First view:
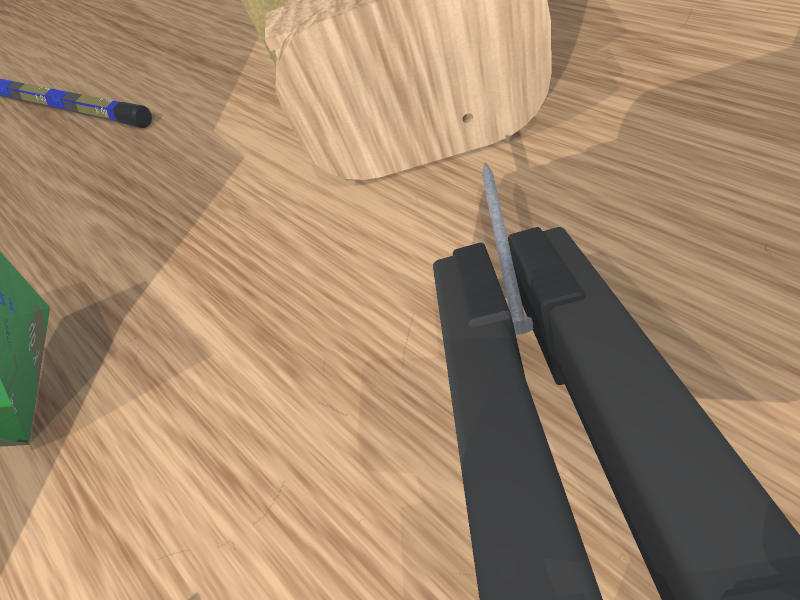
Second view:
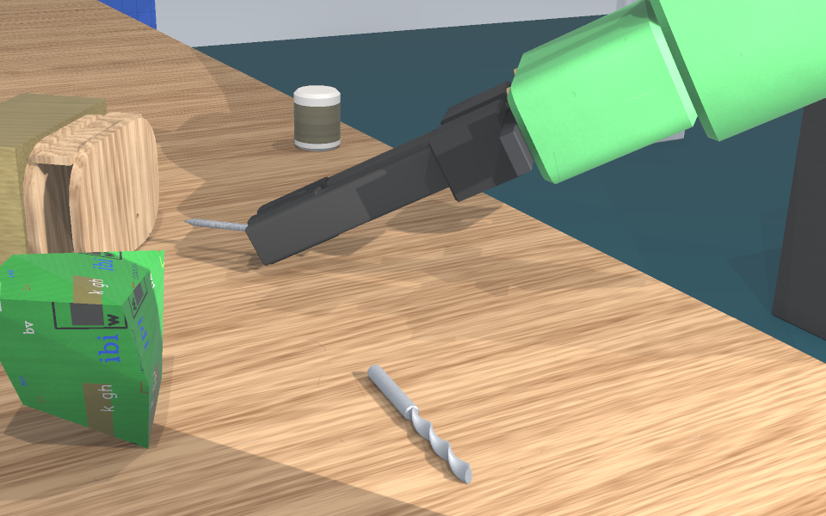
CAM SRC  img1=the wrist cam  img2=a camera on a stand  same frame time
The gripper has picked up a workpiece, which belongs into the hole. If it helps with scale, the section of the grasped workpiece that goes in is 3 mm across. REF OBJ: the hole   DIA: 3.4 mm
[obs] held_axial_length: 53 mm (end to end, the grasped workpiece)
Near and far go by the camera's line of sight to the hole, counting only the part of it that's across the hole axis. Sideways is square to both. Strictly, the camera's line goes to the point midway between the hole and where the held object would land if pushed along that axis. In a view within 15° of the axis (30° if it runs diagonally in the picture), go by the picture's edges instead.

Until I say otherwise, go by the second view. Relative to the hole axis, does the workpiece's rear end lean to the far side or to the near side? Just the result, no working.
near side

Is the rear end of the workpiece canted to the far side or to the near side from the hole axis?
near side

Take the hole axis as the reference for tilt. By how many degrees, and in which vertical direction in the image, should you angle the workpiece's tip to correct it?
2° down

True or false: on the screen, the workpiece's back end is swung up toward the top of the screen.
False
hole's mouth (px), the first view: x=467, y=118
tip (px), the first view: x=485, y=162
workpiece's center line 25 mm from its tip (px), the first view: x=499, y=232
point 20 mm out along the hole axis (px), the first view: x=482, y=163
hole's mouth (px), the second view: x=137, y=217
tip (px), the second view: x=183, y=220
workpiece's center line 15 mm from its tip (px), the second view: x=217, y=224
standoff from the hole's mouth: 20.1 mm
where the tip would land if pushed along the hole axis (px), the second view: x=138, y=217
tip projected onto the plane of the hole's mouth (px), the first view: x=470, y=117
